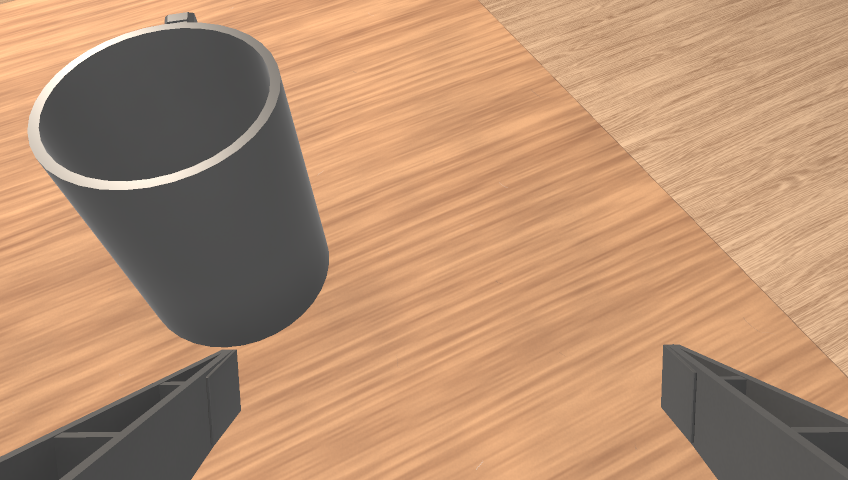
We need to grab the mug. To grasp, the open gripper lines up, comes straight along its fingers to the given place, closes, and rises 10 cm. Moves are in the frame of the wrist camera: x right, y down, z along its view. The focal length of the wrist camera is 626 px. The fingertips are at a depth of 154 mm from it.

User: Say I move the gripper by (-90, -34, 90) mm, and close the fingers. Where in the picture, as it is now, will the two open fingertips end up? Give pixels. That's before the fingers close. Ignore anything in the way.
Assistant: (78, 241) and (341, 236)

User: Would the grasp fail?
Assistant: No

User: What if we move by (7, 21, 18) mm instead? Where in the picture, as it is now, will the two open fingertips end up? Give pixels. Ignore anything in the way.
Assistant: (284, 440) and (663, 437)

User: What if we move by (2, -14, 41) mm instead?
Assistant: (284, 307) and (618, 302)

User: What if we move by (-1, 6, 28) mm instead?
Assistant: (264, 380) and (622, 377)
